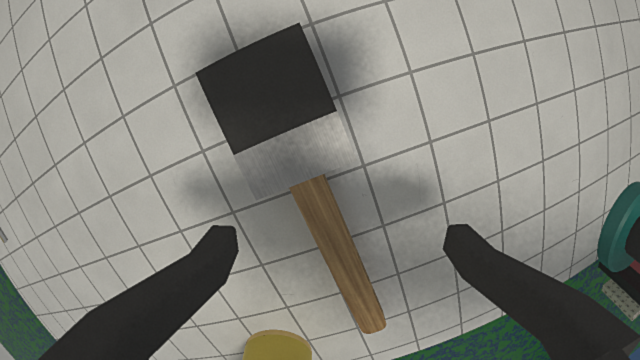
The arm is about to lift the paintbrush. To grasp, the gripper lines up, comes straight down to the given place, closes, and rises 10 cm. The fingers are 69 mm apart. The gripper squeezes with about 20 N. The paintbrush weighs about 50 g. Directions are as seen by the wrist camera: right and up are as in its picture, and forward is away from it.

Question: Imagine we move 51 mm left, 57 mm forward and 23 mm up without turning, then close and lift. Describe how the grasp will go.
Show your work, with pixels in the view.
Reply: Open fingertips: (176, 174) and (302, 174)
Their height above the table: 8 mm
Way in: a finger hits the paintbrush at (303, 167).
Answer: A finger hits the paintbrush on the way in.

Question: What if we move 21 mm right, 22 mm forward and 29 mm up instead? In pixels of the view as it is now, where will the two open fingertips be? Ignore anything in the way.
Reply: (306, 154) and (469, 157)

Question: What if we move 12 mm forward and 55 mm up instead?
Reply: (247, 84) and (430, 88)

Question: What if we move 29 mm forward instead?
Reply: (256, 226) and (418, 225)

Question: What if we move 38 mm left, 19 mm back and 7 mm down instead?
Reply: (109, 266) and (336, 282)
